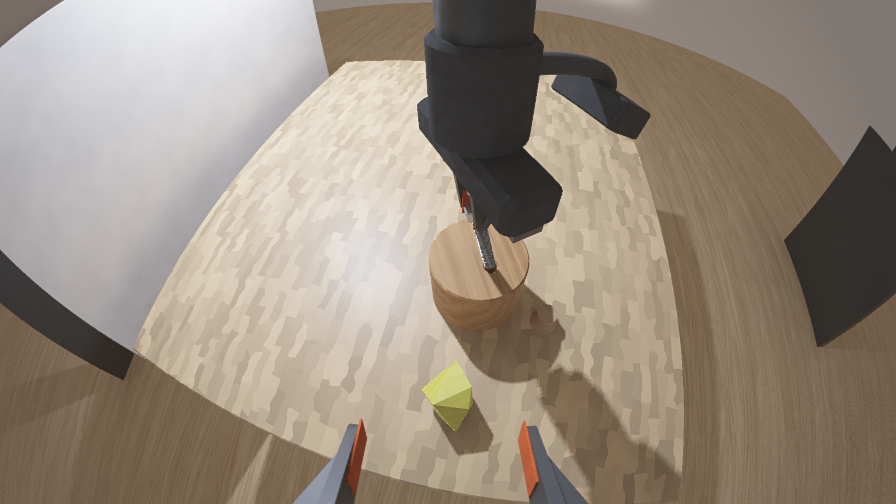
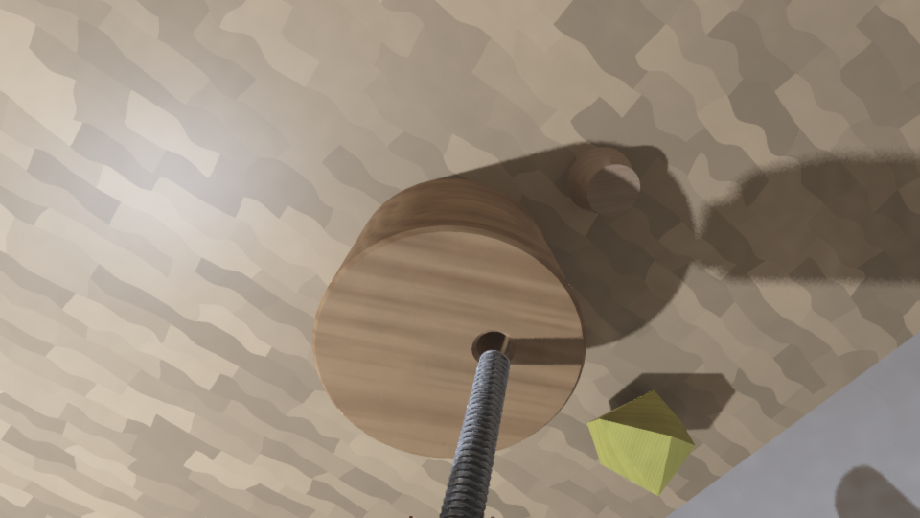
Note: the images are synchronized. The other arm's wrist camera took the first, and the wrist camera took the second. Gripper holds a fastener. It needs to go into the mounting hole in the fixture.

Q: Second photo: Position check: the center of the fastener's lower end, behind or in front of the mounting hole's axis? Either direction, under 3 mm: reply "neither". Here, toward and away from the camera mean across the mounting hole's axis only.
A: neither
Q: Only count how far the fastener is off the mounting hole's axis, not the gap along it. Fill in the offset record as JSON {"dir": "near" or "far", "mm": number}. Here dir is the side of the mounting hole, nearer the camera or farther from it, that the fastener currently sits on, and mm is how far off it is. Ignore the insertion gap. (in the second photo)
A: {"dir": "far", "mm": 1.7}
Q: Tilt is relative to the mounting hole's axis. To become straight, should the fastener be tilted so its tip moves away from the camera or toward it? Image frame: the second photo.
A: It should be tilted so its tip moves away from the camera.
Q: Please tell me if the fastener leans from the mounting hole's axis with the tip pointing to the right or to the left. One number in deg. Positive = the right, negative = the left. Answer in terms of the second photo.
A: +14
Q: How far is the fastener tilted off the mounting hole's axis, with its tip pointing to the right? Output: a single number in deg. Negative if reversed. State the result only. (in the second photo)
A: +14
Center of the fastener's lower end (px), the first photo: [489, 264]
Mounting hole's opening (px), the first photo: [491, 266]
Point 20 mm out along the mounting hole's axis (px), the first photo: [493, 252]
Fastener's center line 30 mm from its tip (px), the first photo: [483, 240]
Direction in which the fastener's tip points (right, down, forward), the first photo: [0.25, 0.66, 0.71]
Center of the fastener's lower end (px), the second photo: [495, 361]
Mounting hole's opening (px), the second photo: [493, 348]
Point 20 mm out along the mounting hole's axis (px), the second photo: [499, 389]
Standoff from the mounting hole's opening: 4.2 mm
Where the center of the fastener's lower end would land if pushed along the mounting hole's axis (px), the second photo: [494, 353]
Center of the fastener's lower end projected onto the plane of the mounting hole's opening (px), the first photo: [489, 267]
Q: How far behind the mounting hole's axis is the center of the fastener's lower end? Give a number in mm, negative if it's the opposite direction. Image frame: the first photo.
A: -1.1
